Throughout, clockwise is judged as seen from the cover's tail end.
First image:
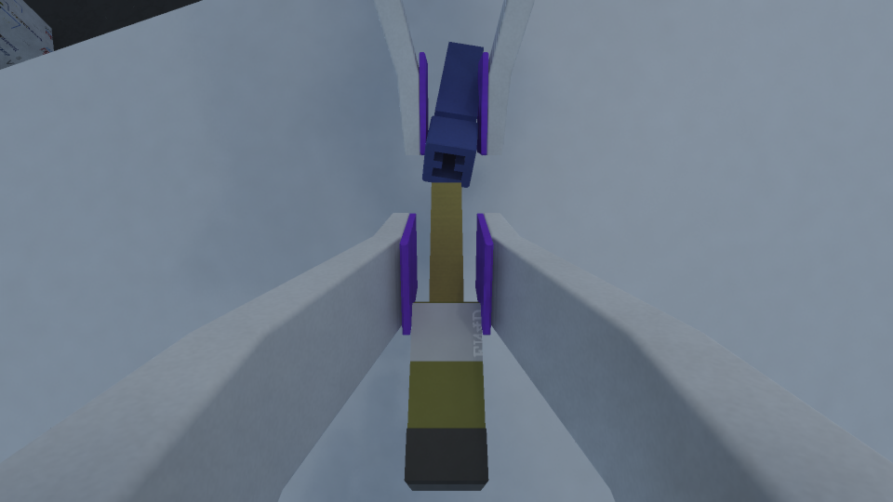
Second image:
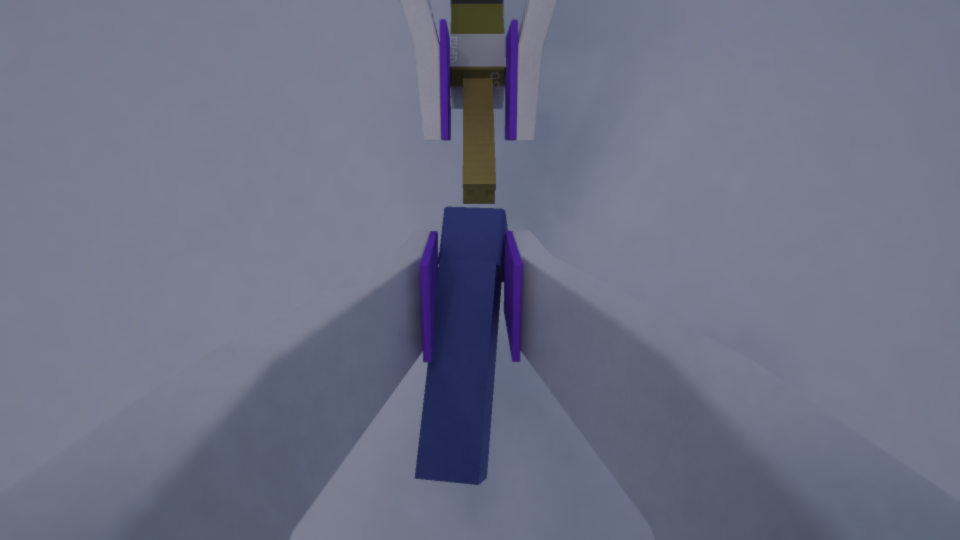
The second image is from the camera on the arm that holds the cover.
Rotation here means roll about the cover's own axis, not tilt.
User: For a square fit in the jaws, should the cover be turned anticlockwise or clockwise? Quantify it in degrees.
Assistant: 7 degrees clockwise

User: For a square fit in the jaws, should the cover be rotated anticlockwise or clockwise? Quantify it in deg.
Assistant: 7 degrees clockwise

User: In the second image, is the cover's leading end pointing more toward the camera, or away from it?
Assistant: away
